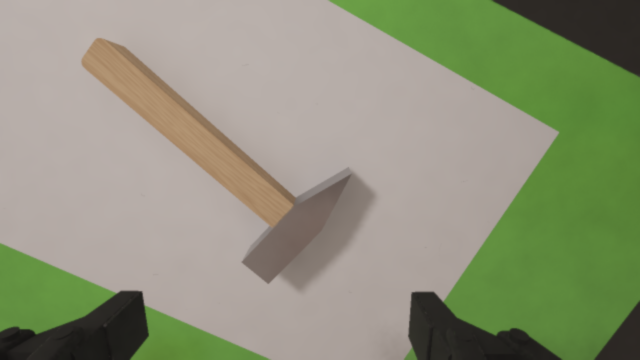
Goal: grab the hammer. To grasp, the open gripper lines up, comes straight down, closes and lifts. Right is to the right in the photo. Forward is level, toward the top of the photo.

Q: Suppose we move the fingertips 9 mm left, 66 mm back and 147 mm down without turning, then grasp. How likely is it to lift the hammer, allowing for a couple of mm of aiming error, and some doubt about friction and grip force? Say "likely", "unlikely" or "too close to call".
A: unlikely
